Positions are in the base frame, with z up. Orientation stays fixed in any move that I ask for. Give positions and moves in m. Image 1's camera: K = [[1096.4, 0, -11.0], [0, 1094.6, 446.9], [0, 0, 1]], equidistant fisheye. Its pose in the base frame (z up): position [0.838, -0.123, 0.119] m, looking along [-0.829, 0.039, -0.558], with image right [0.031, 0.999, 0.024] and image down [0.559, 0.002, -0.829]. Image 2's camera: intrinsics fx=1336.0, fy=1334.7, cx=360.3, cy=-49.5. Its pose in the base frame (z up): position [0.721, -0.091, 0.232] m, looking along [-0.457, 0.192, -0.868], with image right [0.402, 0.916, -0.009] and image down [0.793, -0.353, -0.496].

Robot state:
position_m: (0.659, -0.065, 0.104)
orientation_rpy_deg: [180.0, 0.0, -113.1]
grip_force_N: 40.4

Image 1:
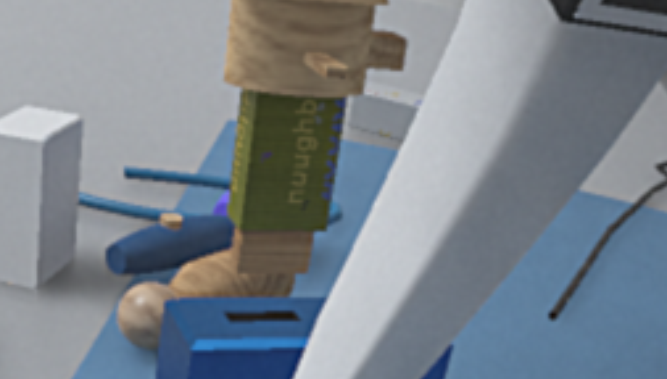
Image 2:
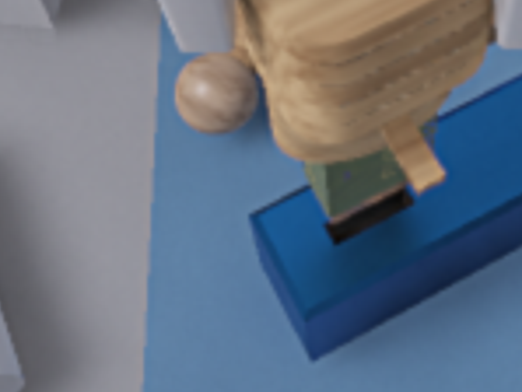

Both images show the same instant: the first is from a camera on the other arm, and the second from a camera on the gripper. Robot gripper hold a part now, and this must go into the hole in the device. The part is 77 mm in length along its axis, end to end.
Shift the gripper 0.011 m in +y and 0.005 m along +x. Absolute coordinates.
(0.664, -0.054, 0.104)
